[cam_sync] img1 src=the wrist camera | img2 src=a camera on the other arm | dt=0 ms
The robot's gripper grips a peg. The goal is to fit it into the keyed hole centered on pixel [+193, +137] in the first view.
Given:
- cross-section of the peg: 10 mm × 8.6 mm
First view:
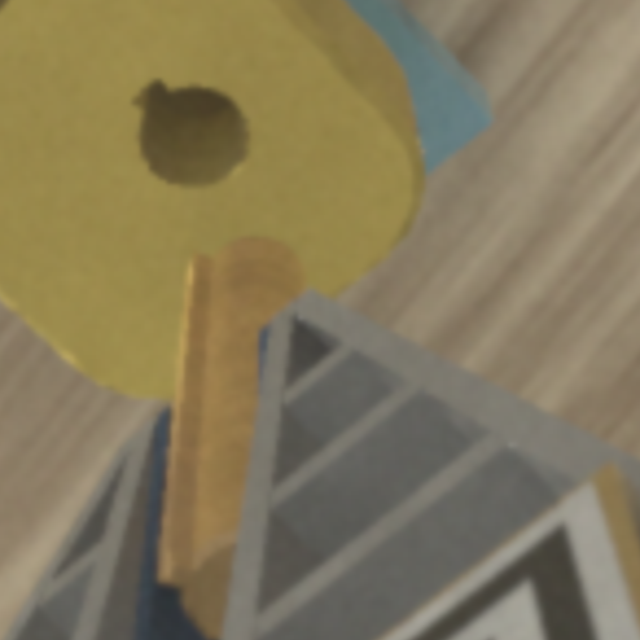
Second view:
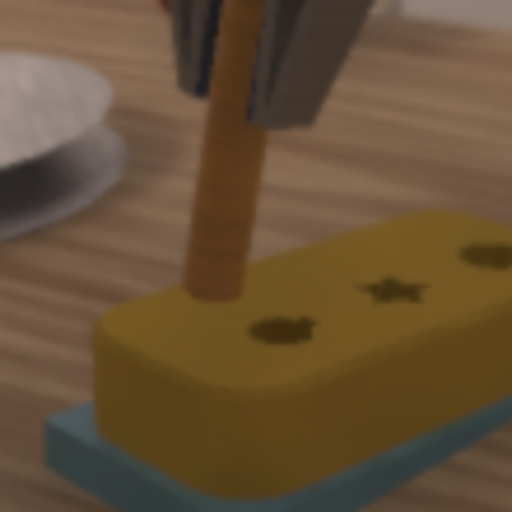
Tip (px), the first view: (255, 282)
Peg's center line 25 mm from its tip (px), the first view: (254, 403)
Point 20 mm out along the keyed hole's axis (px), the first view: (190, 246)
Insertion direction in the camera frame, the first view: [-0.04, -0.46, 0.89]
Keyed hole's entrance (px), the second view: (281, 330)
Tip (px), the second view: (211, 292)
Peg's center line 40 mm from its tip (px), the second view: (256, 3)
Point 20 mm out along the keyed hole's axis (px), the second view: (284, 195)
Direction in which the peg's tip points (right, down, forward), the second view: [-0.18, 0.89, 0.41]
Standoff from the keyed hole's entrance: 8 mm
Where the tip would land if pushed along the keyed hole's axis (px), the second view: (211, 345)
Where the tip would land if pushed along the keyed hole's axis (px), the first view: (254, 239)
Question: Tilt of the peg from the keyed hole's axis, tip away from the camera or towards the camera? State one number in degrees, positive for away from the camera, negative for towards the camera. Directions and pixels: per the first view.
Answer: 7.9
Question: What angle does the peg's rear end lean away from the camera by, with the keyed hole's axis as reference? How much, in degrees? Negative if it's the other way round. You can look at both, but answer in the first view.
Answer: -7.9
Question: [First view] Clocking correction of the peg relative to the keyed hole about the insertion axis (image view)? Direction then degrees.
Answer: CW 30.0 deg
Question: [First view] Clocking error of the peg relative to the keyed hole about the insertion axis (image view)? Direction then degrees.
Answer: CCW 30.0 deg
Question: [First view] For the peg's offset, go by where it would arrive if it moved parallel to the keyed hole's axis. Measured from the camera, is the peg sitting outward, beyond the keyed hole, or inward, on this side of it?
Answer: Outward
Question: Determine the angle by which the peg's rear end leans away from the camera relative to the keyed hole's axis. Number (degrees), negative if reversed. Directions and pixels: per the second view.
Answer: 1.1
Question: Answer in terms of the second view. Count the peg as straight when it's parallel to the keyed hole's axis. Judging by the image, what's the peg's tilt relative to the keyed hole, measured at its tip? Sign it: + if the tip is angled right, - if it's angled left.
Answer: -7.8°
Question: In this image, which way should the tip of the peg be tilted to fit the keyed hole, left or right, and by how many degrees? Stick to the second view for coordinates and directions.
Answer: Right, 7.8 degrees
